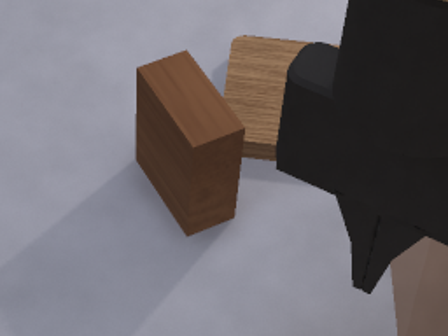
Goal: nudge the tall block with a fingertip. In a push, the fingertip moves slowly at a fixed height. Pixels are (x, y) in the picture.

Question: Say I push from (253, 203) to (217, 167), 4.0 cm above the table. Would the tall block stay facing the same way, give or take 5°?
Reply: Yes
